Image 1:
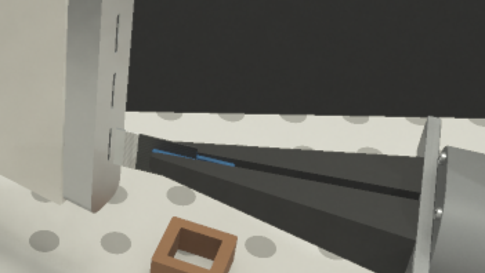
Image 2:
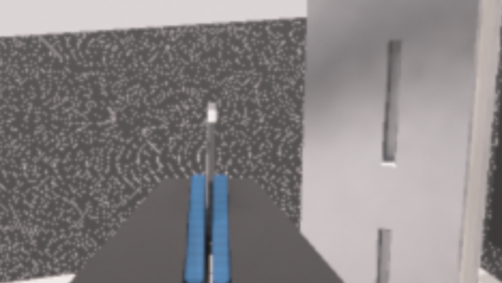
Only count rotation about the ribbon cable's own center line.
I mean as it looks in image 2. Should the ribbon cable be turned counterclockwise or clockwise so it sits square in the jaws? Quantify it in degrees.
2° counterclockwise
